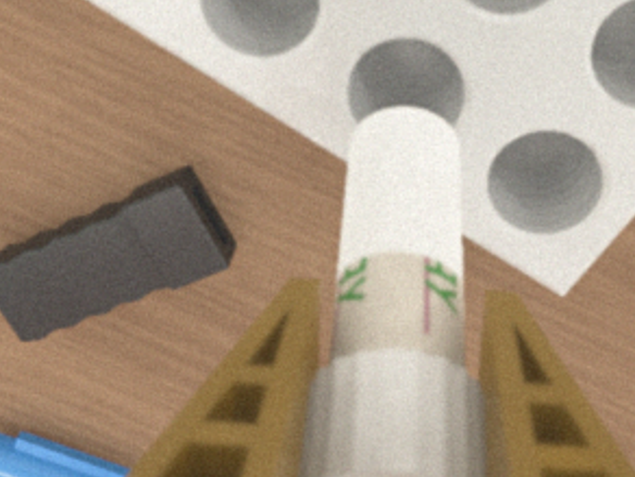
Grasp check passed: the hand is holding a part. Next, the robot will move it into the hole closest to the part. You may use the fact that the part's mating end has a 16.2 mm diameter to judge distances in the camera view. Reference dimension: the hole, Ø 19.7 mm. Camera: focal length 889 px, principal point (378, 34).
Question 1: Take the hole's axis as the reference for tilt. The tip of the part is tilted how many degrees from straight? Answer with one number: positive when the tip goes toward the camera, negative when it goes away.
+20.6°
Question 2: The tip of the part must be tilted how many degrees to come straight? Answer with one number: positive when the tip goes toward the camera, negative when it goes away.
-20.6°
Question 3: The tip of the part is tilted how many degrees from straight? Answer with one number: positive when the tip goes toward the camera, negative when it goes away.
+20.6°
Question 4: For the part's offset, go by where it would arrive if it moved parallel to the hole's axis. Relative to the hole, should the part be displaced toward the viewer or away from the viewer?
Toward the viewer
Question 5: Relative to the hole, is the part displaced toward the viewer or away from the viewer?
Away from the viewer
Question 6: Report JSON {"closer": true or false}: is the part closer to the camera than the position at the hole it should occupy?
{"closer": false}
